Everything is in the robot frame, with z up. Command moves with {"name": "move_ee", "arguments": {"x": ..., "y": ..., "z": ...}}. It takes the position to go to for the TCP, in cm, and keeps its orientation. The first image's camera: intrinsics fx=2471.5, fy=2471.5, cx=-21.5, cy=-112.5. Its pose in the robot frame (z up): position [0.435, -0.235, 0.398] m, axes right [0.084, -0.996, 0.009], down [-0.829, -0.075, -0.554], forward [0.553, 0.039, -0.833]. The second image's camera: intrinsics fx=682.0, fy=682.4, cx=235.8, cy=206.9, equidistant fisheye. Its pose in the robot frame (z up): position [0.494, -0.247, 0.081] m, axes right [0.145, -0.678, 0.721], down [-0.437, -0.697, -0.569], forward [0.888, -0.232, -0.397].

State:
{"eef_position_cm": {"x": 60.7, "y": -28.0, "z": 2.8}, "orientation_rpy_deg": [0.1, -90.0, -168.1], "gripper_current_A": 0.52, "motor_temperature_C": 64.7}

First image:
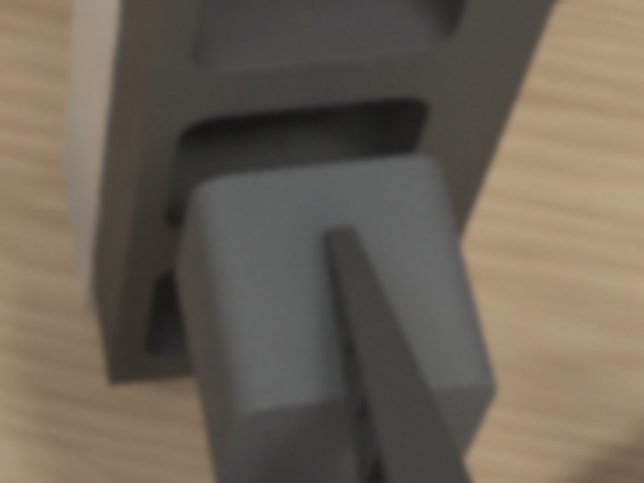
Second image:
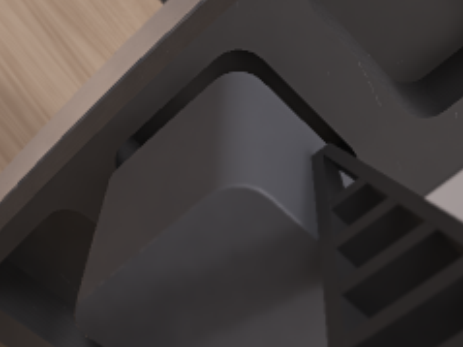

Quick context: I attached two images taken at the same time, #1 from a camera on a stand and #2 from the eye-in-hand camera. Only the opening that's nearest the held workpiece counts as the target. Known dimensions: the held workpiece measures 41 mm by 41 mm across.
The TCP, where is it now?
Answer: {"x": 60.7, "y": -28.0, "z": 2.8}
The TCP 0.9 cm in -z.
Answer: {"name": "move_ee", "arguments": {"x": 60.7, "y": -28.0, "z": 1.9}}
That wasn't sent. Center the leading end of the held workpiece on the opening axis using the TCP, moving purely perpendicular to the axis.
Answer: {"name": "move_ee", "arguments": {"x": 60.7, "y": -28.0, "z": 2.8}}
